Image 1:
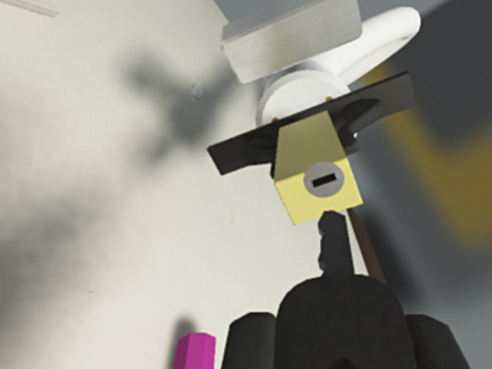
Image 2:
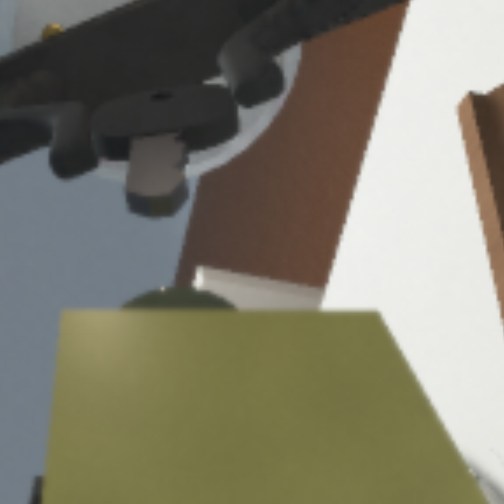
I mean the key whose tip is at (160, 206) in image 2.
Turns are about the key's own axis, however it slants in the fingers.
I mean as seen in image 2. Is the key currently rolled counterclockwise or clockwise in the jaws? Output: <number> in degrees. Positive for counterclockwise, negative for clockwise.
-13
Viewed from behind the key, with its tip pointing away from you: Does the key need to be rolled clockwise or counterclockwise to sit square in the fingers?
clockwise
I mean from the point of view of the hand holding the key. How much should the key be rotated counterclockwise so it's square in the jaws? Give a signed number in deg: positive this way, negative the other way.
-13
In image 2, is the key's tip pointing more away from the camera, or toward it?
toward
